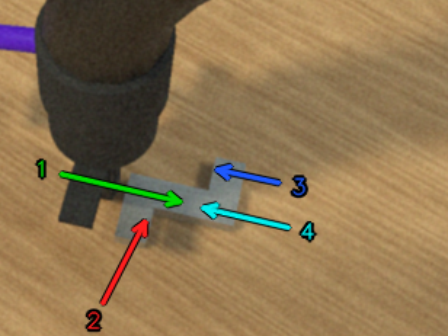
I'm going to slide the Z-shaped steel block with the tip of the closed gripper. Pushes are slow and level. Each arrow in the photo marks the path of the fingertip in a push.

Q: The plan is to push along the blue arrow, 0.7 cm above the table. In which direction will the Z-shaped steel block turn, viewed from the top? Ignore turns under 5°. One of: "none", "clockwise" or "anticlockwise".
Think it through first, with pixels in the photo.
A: The push goes from (278, 182) to (217, 169).
In the photo, it goes mostly left.
The center of mass is at (180, 202).
The push's line passes above the center of mass.
Pushing left, above the center of mass, turns it counterclockwise.
Answer: anticlockwise
